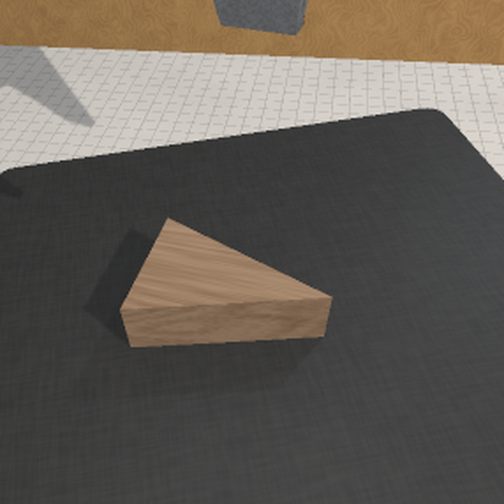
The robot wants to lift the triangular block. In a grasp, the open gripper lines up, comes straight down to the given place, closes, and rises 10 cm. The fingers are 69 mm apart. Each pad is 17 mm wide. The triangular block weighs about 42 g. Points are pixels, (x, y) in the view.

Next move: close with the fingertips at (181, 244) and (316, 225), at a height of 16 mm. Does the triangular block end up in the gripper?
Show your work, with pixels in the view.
Way in: a finger hits the triangular block at (176, 222).
Answer: No
